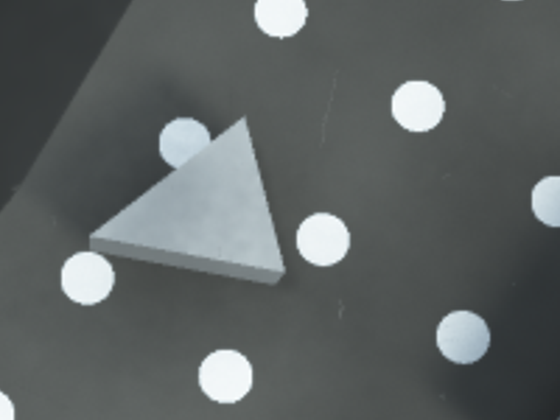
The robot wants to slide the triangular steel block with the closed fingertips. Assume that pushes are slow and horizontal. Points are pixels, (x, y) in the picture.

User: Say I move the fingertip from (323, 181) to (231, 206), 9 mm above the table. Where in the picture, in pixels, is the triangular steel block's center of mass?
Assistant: (203, 216)

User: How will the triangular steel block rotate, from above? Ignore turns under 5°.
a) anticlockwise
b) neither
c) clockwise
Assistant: b
